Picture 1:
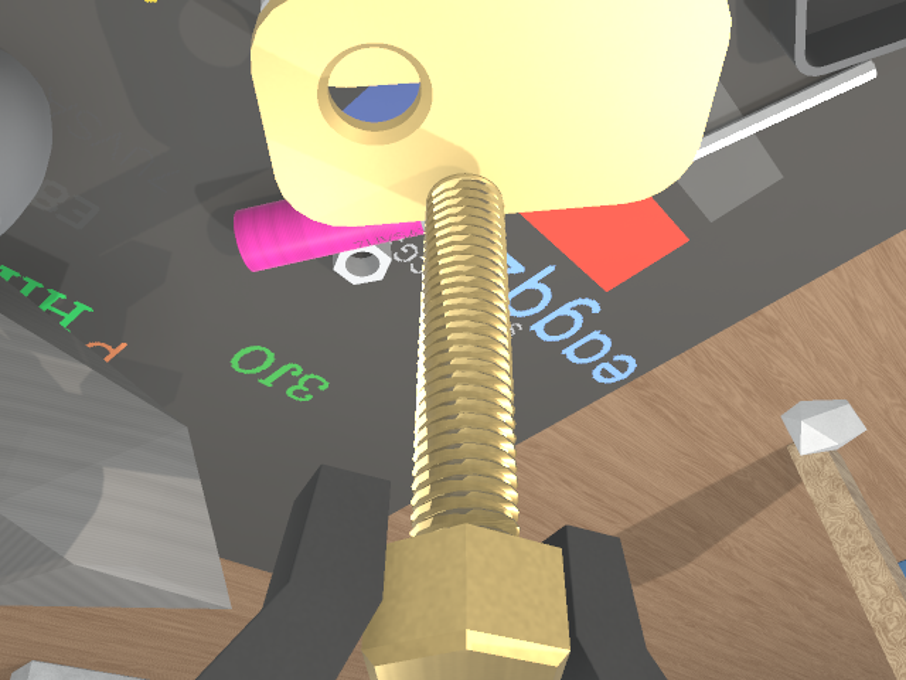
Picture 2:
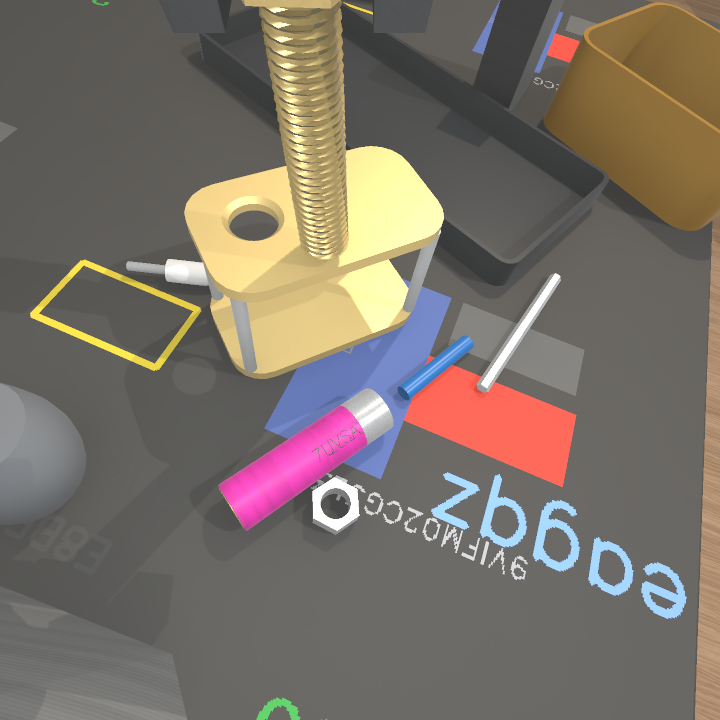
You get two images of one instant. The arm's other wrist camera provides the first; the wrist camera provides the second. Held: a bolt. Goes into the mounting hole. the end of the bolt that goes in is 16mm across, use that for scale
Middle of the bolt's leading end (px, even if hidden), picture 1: (464, 202)
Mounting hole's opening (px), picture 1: (375, 97)
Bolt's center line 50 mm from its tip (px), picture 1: (465, 408)
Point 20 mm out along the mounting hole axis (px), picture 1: (382, 164)
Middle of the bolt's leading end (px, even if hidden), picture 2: (324, 241)
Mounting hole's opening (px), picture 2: (253, 217)
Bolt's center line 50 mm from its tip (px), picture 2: (309, 101)
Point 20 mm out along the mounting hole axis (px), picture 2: (247, 168)
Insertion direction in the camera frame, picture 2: [-0.11, 0.48, 0.87]
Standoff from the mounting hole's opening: 4.5 mm
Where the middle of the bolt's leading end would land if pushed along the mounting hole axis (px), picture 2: (323, 251)
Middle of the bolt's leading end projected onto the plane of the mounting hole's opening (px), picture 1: (461, 188)
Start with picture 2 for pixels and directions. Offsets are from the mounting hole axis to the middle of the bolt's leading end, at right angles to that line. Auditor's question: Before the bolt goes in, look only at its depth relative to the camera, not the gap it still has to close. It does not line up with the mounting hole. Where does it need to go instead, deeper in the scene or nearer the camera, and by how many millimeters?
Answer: Deeper in the scene, 14.7 mm
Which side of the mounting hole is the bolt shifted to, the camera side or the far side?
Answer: The camera side, 14.7 mm.
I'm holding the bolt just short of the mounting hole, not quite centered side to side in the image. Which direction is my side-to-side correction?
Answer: Leftward.
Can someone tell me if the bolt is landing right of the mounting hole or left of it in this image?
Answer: It's landing right of it.
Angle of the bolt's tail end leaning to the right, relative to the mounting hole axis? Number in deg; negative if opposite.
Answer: -6.6
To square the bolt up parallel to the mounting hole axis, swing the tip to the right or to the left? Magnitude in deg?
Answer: Left, 6.6°
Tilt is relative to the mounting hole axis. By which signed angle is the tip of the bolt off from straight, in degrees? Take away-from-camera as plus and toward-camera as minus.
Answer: +3.7°
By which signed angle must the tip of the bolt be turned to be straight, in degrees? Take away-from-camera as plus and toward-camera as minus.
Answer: -3.7°
